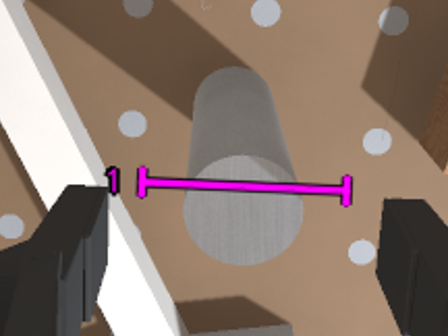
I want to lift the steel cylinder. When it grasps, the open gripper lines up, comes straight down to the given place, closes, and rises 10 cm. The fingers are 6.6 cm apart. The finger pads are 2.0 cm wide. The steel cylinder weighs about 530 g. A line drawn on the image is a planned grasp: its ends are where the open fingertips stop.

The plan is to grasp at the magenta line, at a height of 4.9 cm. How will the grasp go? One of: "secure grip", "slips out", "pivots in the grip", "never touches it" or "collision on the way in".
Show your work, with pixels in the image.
Open fingertips: [142, 182] and [346, 190]
Way in: clear.
The fingers overlap it by 4.2 cm from their tips.
Width at the pads: 3.0 cm
Once gripped, the pads press on it about 10° from head-on.
Weight: about 530 g
Center of mass: [237, 147], 1.0 cm horizontally from the middle of where it's gripped
The pads can hold that.
Answer: secure grip
